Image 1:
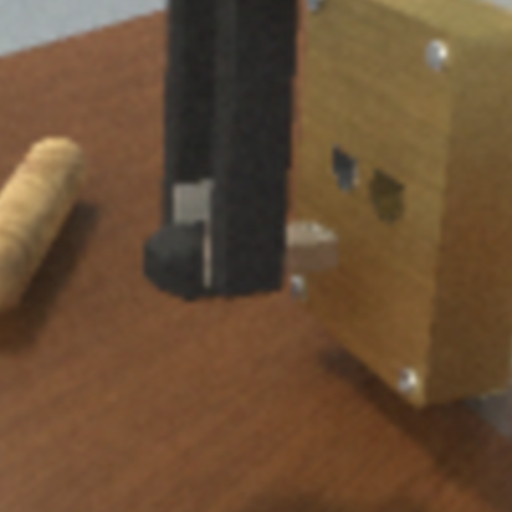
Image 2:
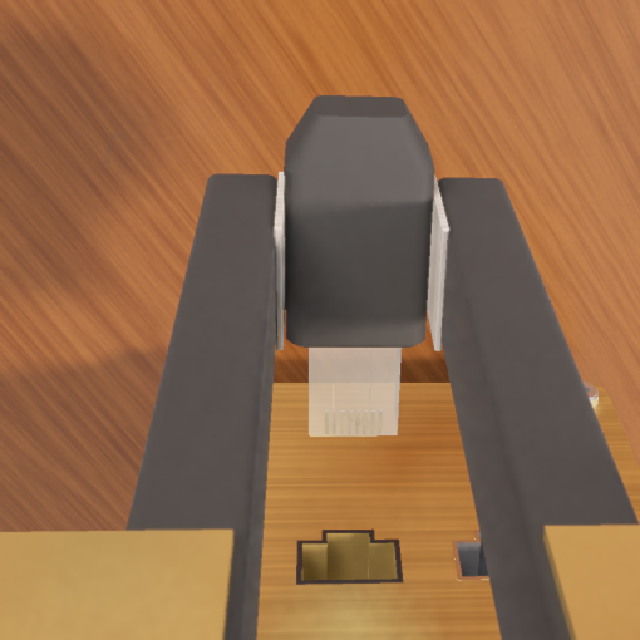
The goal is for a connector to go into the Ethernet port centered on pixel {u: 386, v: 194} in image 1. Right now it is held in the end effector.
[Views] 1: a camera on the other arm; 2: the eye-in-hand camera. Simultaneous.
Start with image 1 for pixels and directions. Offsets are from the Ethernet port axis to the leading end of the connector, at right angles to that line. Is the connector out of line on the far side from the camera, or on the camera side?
On the far side from the camera, 4.6 mm.

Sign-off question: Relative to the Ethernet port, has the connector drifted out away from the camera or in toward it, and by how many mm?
Out away from the camera, 4.6 mm
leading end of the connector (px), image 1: (326, 243)
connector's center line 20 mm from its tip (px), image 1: (248, 253)
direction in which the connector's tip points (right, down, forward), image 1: [0.91, -0.11, 0.41]
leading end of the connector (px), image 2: (352, 423)
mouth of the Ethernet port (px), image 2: (349, 561)
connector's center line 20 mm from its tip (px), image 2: (355, 289)
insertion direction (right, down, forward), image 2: [-0.04, 0.88, 0.48]
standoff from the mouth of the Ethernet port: 14.8 mm
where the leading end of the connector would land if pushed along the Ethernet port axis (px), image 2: (350, 511)
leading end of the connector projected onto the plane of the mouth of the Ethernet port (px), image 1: (382, 235)
